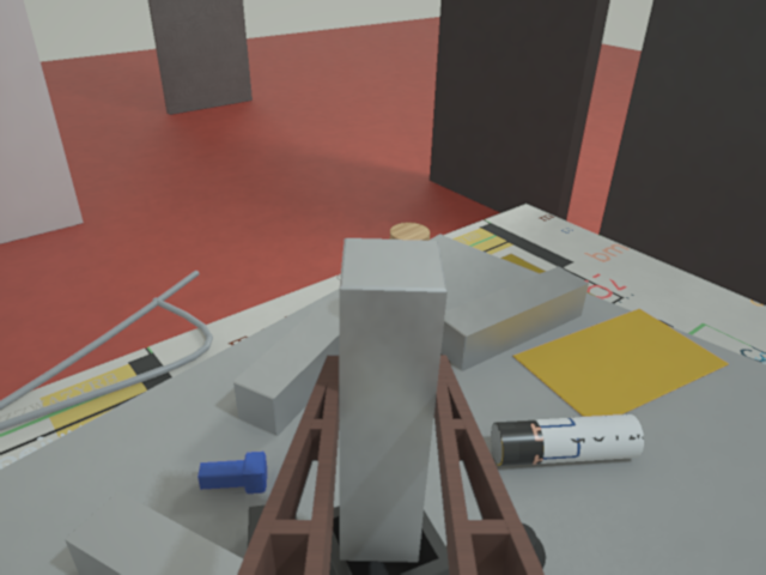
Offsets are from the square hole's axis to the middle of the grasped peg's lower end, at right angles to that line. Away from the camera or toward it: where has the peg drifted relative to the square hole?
Away from it
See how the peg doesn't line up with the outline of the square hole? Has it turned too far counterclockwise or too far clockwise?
clockwise
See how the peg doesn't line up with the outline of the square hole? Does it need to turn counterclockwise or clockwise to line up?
counterclockwise
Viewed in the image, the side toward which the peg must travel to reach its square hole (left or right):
Right
